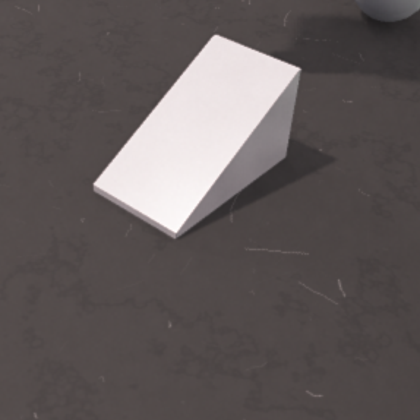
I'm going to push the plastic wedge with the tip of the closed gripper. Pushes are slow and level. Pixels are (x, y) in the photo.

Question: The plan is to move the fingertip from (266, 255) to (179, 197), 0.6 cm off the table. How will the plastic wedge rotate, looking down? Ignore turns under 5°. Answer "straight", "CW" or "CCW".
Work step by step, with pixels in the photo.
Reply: In the photo, it goes mostly left.
The center of mass is at (211, 133). Projected to the push's height, it's at (210, 150).
The push's line passes below the center of mass.
Pushing left, below the center of mass, turns it clockwise.
Answer: CW
